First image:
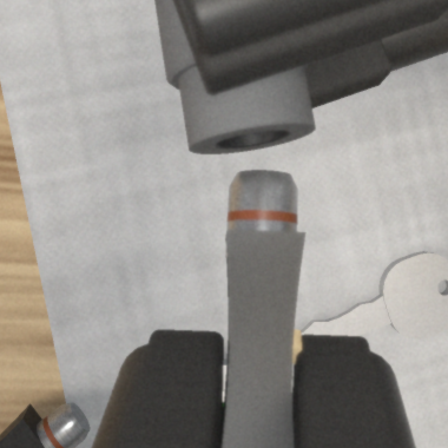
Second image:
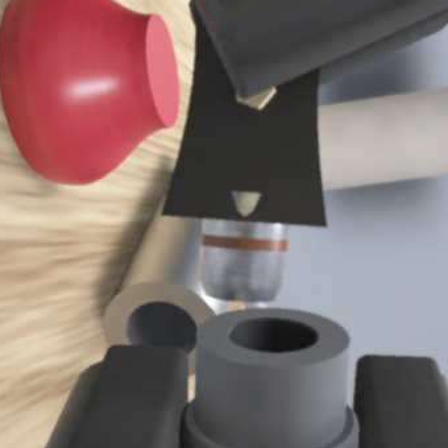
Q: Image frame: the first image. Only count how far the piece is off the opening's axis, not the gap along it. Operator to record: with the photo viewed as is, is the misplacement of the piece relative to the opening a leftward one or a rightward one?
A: Rightward
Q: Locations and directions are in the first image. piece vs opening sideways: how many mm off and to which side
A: 0.7 mm, right
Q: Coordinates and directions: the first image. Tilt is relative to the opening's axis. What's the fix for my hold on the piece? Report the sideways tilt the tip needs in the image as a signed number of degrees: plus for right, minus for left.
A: -12°
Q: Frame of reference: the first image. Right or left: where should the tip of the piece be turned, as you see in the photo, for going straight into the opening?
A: left
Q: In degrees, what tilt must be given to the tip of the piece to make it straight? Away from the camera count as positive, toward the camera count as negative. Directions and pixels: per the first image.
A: -3°
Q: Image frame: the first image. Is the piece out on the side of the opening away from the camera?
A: Yes
